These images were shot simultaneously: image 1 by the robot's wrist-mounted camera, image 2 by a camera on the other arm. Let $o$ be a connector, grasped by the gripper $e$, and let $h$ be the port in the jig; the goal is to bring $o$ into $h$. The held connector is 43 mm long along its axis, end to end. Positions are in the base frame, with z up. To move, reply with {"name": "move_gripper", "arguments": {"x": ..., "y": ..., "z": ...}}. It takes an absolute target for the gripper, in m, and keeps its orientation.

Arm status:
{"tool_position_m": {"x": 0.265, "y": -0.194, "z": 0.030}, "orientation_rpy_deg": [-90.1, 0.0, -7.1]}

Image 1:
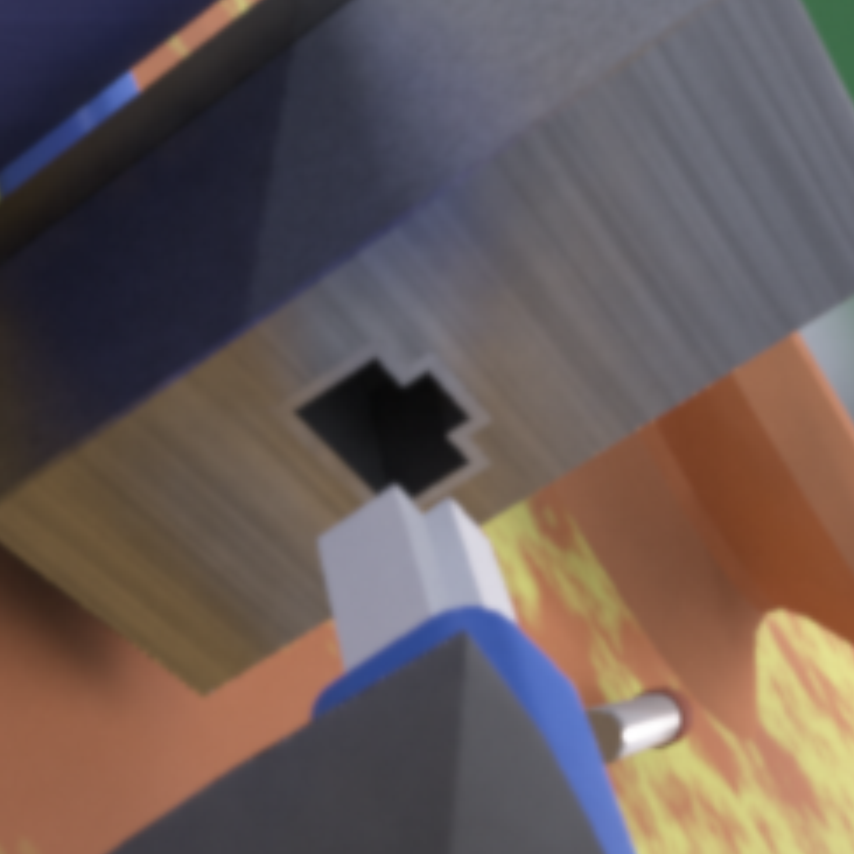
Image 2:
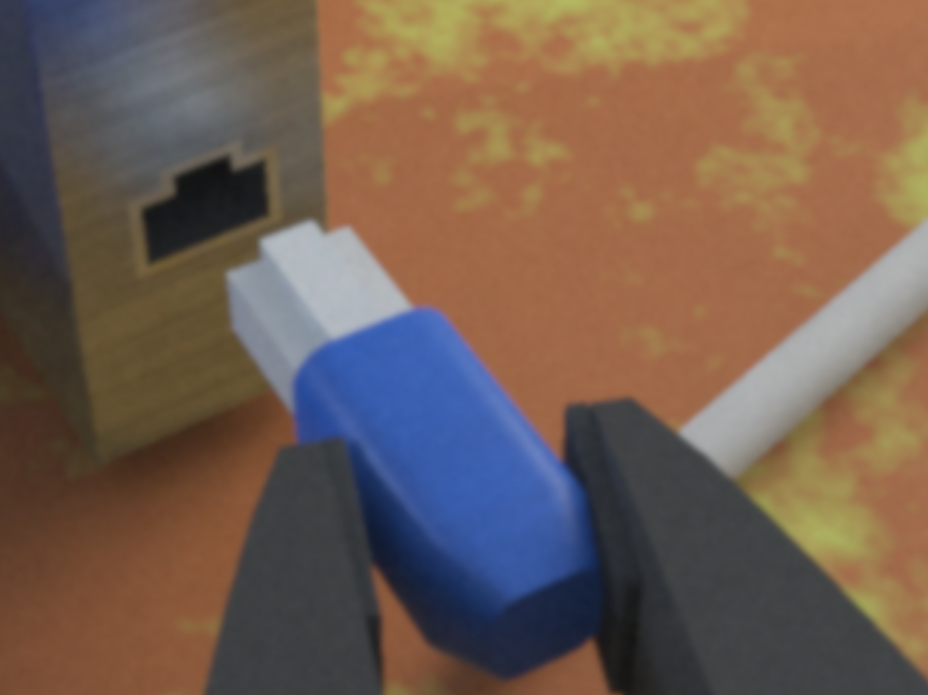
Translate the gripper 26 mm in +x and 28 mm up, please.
{"name": "move_gripper", "arguments": {"x": 0.291, "y": -0.194, "z": 0.058}}
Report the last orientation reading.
[-90.1, 0.0, -7.1]
